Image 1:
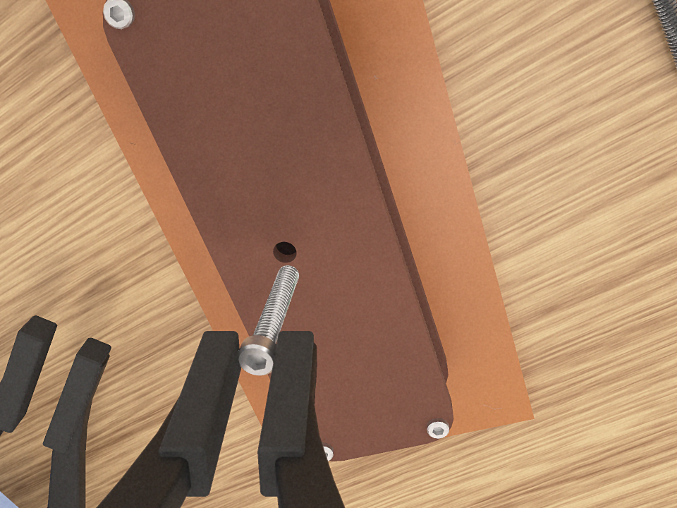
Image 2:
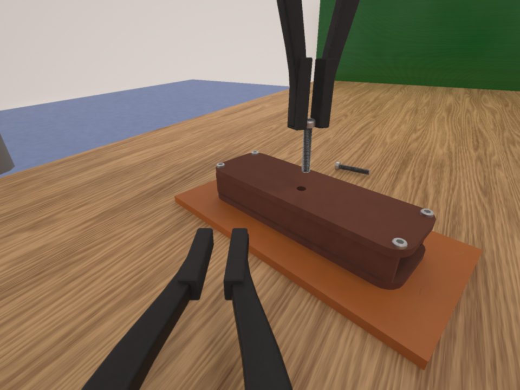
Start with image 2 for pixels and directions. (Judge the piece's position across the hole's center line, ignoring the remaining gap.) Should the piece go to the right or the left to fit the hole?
It should go to the left.
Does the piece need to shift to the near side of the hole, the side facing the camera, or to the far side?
near
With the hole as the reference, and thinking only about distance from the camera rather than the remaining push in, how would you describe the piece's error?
Further from the camera than the target
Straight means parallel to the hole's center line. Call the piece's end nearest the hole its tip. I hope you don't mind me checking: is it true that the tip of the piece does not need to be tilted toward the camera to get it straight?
No
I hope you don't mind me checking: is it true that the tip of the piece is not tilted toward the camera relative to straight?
Yes
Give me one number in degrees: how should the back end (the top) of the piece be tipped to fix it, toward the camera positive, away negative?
-5°
